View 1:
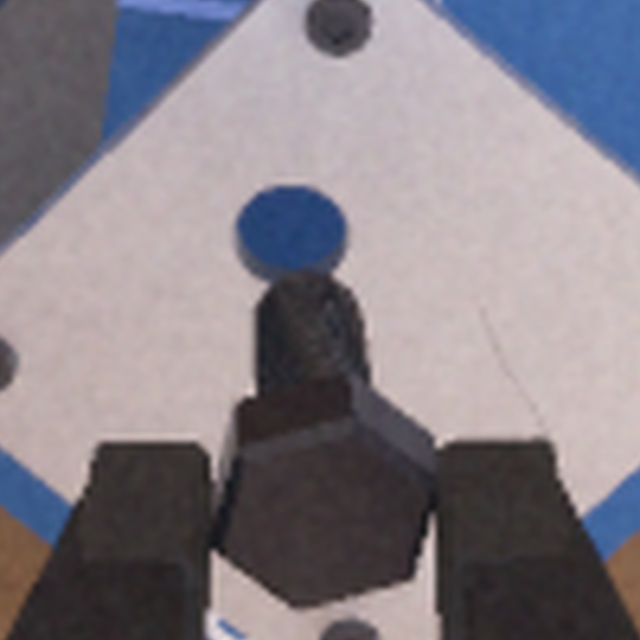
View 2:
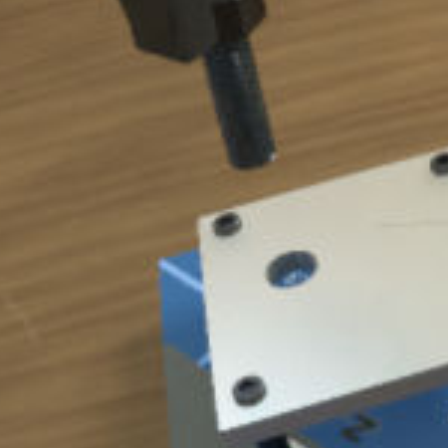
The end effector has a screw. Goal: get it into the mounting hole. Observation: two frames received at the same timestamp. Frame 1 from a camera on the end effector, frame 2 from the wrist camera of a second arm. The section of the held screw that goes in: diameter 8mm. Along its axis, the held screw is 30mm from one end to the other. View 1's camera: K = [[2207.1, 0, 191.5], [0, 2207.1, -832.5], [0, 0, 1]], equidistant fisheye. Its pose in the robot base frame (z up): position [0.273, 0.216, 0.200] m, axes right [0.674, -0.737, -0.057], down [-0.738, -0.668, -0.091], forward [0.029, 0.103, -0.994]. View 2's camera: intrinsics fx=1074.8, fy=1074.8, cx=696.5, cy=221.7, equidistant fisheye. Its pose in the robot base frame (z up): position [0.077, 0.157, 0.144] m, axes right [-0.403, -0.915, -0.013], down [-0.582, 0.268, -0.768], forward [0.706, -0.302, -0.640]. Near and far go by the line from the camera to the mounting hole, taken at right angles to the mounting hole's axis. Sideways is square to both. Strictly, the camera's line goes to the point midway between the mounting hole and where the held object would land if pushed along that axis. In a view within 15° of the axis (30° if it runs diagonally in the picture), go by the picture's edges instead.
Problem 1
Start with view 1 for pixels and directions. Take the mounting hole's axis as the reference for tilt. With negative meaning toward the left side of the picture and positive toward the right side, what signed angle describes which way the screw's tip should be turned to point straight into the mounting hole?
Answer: +2°
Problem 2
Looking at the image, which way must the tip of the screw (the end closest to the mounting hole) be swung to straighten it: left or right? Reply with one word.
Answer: right
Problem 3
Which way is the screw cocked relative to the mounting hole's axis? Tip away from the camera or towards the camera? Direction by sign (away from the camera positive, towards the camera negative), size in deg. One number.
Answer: 0
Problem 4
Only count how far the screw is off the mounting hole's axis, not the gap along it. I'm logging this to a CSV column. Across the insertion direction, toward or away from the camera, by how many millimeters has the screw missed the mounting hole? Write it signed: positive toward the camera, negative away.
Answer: 2
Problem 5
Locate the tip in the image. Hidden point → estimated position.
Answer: (307, 318)
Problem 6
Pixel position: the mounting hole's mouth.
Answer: (290, 236)
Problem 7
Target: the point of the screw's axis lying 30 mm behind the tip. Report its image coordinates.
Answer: (325, 521)
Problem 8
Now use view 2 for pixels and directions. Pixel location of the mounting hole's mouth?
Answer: (291, 269)
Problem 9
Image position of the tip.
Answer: (253, 157)
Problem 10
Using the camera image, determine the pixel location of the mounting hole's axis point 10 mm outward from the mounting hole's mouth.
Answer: (275, 222)
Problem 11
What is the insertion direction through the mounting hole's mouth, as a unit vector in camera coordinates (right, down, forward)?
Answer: [0.01, 0.77, 0.64]
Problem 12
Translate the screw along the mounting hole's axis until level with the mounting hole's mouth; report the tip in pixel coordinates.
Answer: (286, 259)
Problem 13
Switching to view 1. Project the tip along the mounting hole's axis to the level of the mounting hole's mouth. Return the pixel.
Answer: (309, 210)
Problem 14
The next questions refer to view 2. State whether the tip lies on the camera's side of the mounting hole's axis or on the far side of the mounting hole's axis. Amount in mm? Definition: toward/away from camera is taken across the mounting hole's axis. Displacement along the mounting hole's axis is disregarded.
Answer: Far side, 3 mm
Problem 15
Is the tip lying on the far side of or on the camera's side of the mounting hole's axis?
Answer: Far side
